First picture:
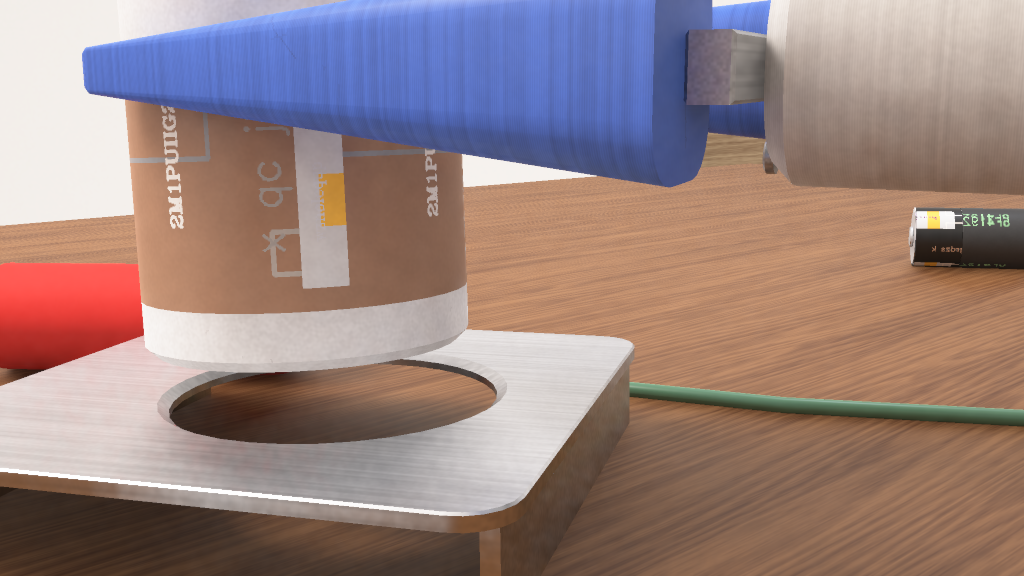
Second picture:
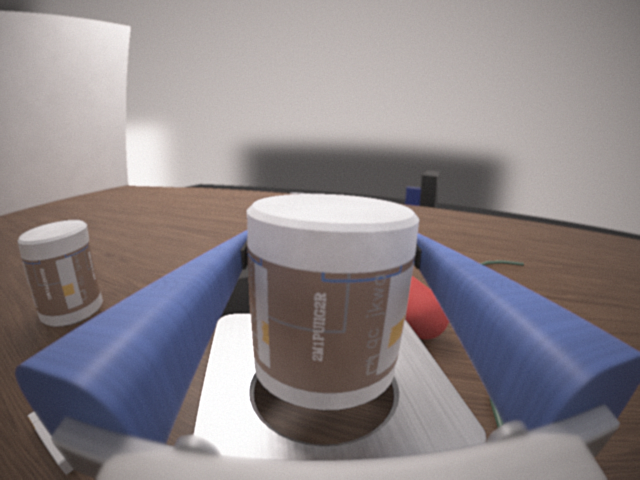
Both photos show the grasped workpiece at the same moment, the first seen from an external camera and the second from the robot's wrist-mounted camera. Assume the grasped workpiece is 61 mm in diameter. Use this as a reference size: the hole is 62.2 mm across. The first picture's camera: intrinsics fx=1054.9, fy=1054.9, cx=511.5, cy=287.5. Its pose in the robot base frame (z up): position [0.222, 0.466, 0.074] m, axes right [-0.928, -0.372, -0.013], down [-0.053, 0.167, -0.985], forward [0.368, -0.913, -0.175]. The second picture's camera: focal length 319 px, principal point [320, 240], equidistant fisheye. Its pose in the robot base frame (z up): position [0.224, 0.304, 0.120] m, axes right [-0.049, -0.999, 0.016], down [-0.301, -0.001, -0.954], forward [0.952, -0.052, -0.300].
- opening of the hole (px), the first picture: [336, 389]
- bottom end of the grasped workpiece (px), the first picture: [311, 340]
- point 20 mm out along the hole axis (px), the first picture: [332, 287]
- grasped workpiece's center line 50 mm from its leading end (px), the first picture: [295, 78]
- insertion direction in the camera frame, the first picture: [0.01, 0.98, 0.17]
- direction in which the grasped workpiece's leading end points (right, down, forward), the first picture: [0.03, 0.99, 0.14]
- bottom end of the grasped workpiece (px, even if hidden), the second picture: [324, 363]
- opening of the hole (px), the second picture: [324, 386]
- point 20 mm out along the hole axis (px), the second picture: [325, 351]
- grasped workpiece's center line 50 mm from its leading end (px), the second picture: [330, 254]
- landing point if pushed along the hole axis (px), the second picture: [323, 378]
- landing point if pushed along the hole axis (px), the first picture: [313, 386]
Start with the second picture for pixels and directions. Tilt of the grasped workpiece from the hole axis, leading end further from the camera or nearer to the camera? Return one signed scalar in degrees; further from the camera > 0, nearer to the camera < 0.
-2
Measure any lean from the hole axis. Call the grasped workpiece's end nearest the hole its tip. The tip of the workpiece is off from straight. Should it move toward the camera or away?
away
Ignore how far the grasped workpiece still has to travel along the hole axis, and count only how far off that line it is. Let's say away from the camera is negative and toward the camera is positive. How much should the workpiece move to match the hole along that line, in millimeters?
+5.3 mm
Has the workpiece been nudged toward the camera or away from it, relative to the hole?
Away from it
